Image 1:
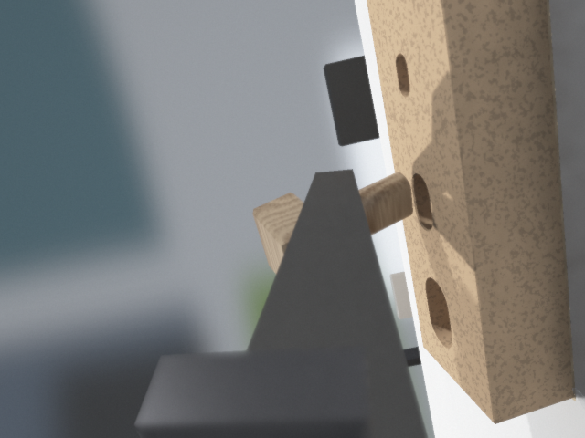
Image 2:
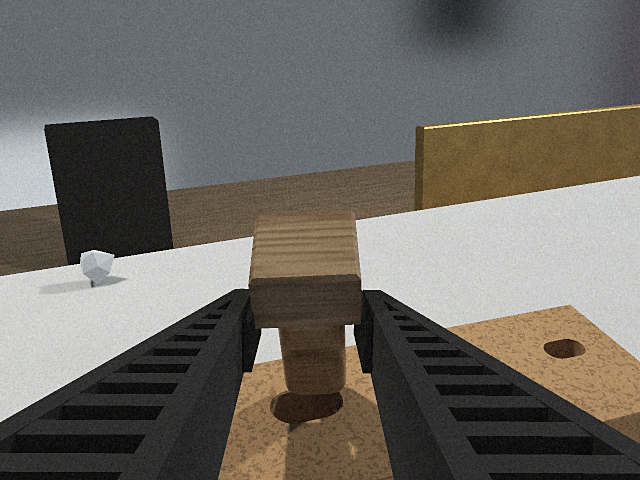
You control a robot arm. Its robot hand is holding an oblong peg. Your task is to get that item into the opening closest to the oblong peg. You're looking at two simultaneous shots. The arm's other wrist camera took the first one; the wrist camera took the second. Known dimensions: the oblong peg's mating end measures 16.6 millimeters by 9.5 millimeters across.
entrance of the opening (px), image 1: (421, 202)
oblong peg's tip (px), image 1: (403, 194)
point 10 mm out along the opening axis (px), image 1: (393, 210)
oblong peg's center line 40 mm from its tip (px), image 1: (298, 245)
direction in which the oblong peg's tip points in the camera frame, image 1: [0.87, -0.41, 0.26]
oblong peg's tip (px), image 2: (315, 379)
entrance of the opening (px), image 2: (306, 403)
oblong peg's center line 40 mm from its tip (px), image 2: (306, 271)
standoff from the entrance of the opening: 4.7 mm
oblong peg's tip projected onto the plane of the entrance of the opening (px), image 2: (315, 392)
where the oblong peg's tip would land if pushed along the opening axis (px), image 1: (416, 190)

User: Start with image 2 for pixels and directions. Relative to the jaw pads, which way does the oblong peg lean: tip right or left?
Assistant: right

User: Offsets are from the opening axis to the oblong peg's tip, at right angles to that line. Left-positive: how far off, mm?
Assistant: -2.4 mm

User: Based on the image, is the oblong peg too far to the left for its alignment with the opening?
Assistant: No

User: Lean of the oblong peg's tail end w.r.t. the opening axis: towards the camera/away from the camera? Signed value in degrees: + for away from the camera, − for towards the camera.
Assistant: -12.2

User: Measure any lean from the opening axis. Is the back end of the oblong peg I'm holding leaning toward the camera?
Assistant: Yes.

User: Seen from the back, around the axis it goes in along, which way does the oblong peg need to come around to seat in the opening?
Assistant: Counterclockwise

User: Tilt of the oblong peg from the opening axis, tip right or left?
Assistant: right

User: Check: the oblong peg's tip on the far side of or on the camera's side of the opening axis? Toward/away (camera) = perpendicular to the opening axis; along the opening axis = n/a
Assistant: far side
